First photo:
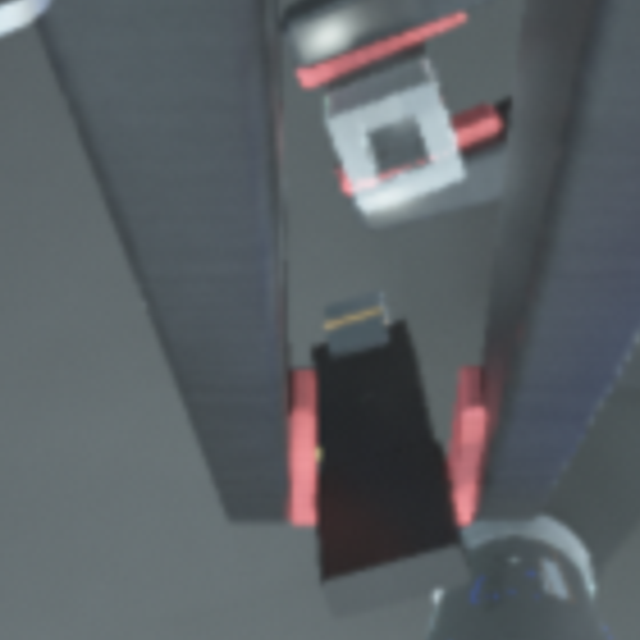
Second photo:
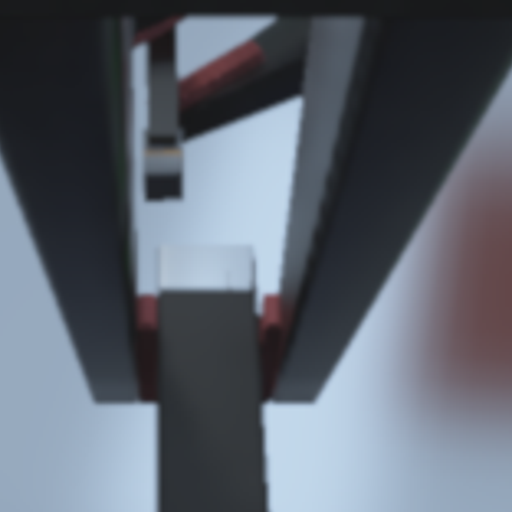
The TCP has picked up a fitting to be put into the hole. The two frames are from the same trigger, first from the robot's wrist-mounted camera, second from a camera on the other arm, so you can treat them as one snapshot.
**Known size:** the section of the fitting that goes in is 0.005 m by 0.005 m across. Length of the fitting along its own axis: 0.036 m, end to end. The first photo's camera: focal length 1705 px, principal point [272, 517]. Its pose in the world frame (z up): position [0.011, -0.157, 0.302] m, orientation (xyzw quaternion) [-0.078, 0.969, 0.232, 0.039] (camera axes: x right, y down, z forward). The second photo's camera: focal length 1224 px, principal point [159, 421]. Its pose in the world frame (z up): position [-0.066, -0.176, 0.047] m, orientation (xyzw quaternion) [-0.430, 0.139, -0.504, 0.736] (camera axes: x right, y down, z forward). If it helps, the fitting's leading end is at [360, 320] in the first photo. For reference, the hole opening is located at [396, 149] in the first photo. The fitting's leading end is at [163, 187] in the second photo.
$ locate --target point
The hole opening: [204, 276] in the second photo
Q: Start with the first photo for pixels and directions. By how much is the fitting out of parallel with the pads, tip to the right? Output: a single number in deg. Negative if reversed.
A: -3
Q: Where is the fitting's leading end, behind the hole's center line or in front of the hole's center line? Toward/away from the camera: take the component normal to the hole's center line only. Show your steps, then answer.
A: The first photo: tip at [360, 320], hole at [396, 149]
The second photo: tip at [163, 187], hole at [204, 276]
Let g be the gap along the axis, d the offset away from the first photo's camera, and s the offset to the right in the first photo
s ≈ -5.7 mm
In the first photo it looks 13.8 mm out along the axis: 0.44 g + 0.9 d + 0.04 s = 13.8
In the second photo it looks 11.2 mm out along the axis: 0.76 g - 0.09 d + 0.65 s = 11.2
Solving: g = 20.3 mm, d = 5.7 mm
Answer: behind
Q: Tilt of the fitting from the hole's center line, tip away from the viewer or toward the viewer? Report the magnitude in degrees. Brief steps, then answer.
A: Tip at [360, 320]
30 mm back along its center line: [388, 529]
If it were straight, that would be at [387, 529]
The difference has a component of 0.2 px toward the viewer
At about 10.54 px/mm, that's 0.2 / 10.54 = 0.0 mm
Its back end leans asin(0.0 / 30) = 0° that way
Answer: 0 degrees
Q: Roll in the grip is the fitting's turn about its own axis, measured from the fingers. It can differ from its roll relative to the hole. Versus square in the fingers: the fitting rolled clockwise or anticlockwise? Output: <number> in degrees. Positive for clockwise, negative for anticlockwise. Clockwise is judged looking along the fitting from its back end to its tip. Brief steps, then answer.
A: Across its tip, its midline runs from [333, 328] to [387, 311]
Square in the fingers, that would run from [331, 321] to [388, 319]
So it's rolled about 17° anticlockwise
Answer: -17
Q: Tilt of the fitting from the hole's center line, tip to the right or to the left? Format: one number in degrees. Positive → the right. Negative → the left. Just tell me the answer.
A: 0
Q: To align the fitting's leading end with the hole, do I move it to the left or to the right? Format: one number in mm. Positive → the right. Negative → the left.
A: 5.7
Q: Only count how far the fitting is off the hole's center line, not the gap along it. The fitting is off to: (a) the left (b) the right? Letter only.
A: a
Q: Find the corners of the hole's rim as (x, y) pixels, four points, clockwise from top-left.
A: [361, 135], [414, 115], [431, 163], [379, 182]
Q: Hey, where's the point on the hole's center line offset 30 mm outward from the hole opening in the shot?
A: [427, 311]
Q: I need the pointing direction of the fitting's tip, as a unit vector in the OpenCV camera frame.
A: [-0.03, -0.61, 0.79]
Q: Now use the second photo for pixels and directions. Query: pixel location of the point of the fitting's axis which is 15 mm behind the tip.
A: [163, 105]
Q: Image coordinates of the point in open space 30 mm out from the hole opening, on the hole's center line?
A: [199, 93]
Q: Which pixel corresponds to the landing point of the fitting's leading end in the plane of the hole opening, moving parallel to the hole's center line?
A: [163, 314]
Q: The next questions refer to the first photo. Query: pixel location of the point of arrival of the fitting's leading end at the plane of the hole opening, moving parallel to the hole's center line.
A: [346, 212]
